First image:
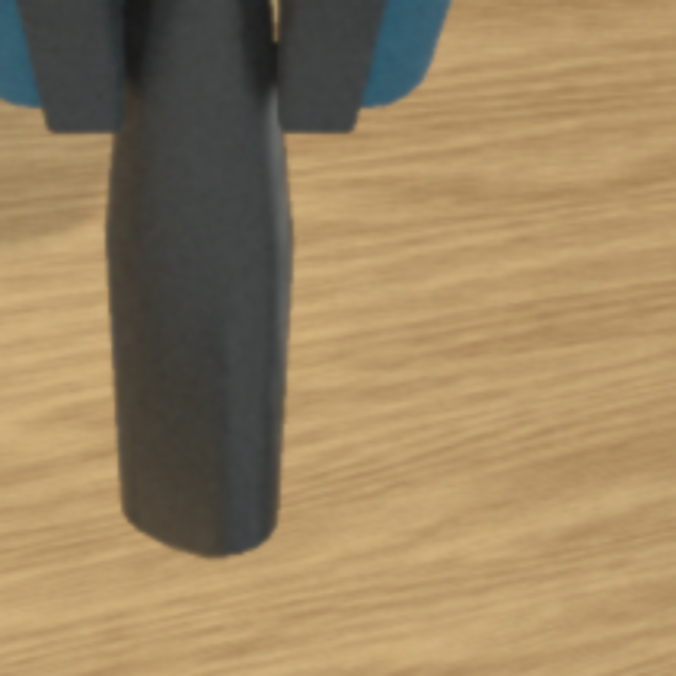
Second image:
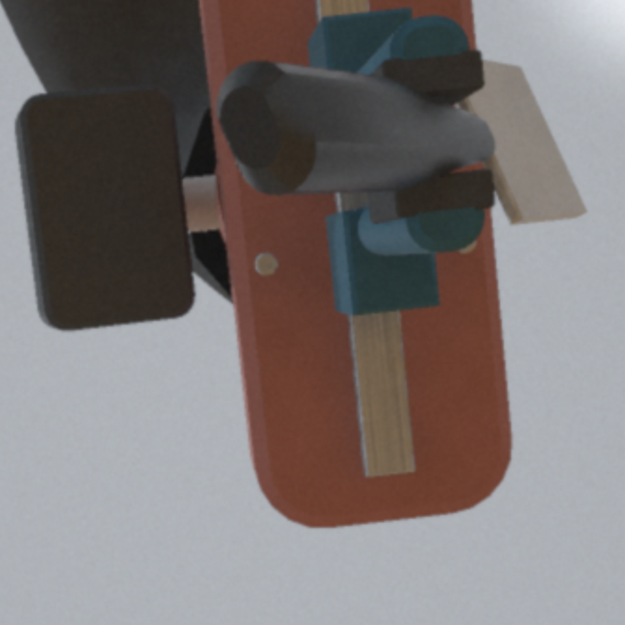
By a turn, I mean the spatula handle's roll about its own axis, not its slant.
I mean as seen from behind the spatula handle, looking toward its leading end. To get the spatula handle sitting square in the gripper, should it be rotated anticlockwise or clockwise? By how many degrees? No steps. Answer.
20° anticlockwise
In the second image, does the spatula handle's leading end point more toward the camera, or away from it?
toward
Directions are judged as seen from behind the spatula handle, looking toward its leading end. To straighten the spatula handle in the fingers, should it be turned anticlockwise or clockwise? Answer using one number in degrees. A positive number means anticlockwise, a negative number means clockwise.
20
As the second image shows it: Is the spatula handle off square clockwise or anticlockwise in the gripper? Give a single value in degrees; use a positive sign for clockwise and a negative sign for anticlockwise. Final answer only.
-20
